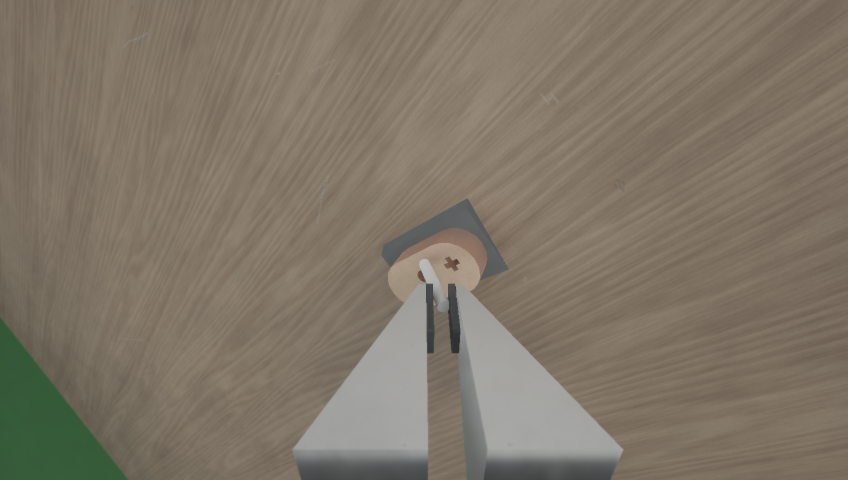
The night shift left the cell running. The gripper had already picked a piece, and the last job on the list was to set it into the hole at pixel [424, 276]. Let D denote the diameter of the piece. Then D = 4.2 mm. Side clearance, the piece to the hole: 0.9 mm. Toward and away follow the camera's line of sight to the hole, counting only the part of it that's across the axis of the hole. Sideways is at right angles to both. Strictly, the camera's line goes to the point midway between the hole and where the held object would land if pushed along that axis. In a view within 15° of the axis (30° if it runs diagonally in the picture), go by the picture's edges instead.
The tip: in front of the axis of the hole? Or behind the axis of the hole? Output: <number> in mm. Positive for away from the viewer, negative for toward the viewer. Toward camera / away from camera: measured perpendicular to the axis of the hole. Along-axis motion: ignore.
-6.8
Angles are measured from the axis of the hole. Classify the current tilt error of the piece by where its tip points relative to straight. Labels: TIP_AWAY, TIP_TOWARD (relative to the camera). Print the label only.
TIP_AWAY
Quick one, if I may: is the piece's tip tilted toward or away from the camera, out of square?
Away
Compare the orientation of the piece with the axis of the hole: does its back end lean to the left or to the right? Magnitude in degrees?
right, 24 deg
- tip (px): (424, 263)
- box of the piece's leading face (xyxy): [419, 258, 429, 268]
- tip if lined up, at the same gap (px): (423, 278)
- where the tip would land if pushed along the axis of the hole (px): (425, 261)
